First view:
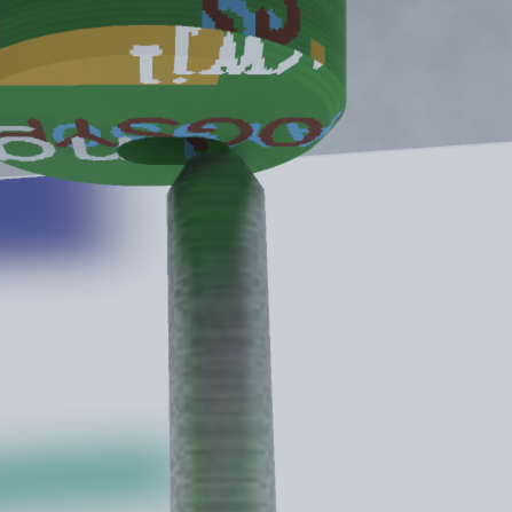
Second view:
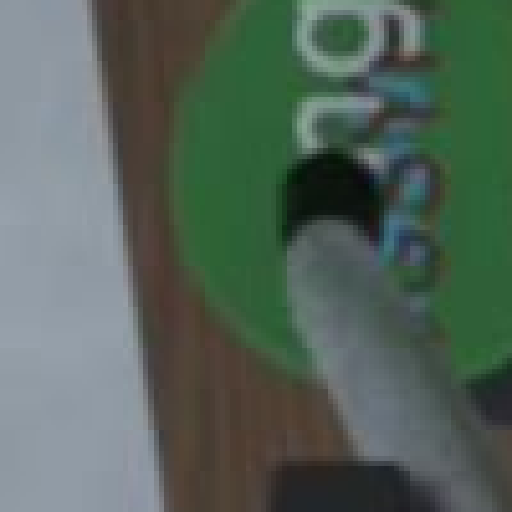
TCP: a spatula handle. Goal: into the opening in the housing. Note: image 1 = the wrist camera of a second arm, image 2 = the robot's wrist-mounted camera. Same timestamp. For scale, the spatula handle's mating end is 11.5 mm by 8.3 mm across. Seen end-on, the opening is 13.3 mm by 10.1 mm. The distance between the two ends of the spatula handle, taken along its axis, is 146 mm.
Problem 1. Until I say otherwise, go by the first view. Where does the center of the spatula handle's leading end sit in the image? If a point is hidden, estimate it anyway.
[214, 163]
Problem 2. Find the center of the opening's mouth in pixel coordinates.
[173, 151]
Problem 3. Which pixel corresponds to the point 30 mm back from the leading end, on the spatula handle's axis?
[220, 412]
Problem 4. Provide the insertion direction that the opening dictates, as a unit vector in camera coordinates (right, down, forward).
[0.00, -1.00, 0.02]
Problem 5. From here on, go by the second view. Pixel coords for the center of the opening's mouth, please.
[330, 215]
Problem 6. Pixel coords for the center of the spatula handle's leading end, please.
[323, 267]
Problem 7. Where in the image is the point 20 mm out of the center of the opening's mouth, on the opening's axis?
[320, 261]
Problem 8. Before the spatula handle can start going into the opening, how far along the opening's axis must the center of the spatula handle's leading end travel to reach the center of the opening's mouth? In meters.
0.0013 m
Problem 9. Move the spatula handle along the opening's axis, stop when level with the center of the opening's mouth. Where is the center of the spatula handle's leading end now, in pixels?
[324, 265]
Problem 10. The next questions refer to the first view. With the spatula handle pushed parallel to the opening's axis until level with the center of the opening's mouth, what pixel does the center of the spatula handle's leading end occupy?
[214, 153]
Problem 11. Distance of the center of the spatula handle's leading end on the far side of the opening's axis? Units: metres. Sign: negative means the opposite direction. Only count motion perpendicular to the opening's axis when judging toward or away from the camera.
0.0009
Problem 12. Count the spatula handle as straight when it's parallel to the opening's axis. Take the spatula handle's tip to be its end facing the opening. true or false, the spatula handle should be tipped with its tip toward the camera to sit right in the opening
true
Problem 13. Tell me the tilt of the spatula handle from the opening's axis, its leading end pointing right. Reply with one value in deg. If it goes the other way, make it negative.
-1
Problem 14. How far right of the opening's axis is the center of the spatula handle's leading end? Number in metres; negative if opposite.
0.0049
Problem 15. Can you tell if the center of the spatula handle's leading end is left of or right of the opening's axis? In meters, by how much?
right, 0.0049 m
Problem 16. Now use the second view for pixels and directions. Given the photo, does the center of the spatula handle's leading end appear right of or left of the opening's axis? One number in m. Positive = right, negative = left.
-0.0007
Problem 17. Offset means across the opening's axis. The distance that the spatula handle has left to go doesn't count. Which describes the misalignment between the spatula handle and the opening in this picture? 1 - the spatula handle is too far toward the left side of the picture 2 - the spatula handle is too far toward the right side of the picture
1
